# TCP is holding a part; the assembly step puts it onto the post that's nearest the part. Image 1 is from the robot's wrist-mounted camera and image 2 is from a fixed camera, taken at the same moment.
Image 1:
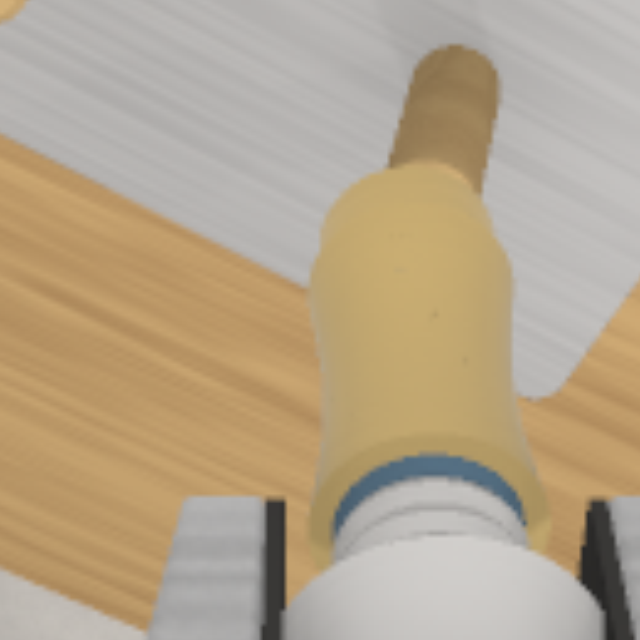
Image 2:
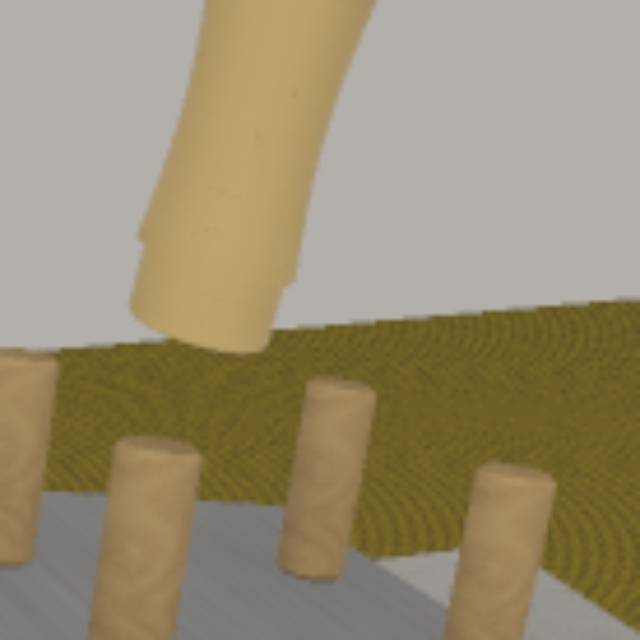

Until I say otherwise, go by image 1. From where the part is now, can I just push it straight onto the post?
No. Swing the part's back end 10 deg left, pivoting on its leading end. Move the part 1 mm right and 4 mm away from the camera. Then slide it straight on.
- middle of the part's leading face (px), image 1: (406, 244)
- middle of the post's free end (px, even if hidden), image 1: (426, 211)
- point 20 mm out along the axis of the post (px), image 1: (399, 323)
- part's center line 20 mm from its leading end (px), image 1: (416, 377)
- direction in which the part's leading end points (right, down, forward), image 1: [0.00, -0.69, 0.73]
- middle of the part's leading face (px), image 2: (197, 326)
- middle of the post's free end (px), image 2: (159, 444)
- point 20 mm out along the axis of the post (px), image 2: (187, 261)
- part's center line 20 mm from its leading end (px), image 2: (247, 146)
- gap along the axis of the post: 13 mm
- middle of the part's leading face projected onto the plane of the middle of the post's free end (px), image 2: (179, 442)
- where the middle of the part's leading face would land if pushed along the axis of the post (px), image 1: (423, 175)

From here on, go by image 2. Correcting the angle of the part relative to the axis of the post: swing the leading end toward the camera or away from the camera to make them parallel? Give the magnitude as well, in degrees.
7 deg toward

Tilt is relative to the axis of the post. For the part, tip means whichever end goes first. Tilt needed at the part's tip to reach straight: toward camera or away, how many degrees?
Toward, 7°

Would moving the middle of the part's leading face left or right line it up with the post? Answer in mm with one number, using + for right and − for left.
-2
